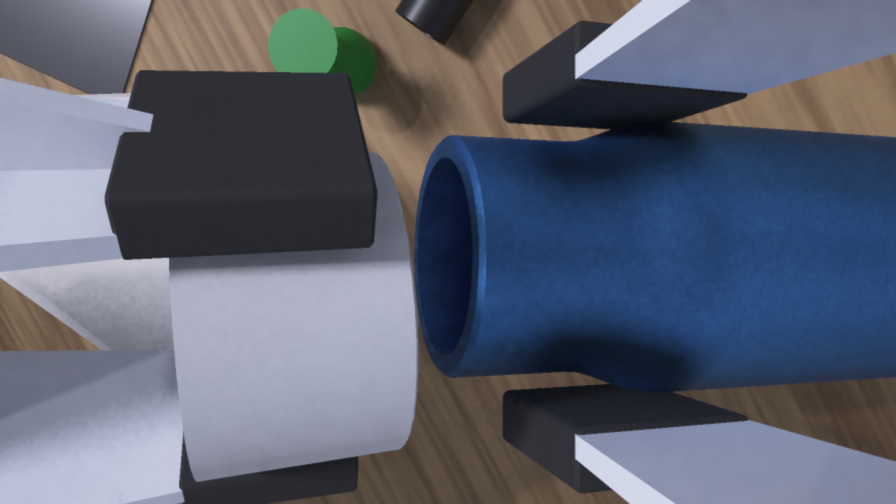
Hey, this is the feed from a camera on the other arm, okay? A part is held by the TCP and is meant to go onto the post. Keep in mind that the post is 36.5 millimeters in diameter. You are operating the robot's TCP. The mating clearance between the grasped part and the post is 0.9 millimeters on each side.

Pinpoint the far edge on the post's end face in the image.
(414, 259)
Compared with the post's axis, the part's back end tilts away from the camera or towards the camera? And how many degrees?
0°
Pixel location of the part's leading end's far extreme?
(358, 295)
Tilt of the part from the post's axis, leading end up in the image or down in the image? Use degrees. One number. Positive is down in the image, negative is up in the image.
-4
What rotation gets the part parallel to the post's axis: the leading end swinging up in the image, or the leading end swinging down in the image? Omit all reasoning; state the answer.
down
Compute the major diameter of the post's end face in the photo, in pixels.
233
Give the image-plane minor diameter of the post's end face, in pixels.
64
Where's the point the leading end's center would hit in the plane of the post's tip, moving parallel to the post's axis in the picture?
(443, 298)
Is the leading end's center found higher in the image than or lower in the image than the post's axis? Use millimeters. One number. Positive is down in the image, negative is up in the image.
6.3
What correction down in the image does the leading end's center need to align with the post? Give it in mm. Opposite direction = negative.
-6.3
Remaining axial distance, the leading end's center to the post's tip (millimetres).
9.4 mm
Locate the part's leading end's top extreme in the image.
(370, 154)
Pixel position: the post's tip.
(441, 256)
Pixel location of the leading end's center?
(381, 299)
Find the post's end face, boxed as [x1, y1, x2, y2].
[414, 140, 478, 372]
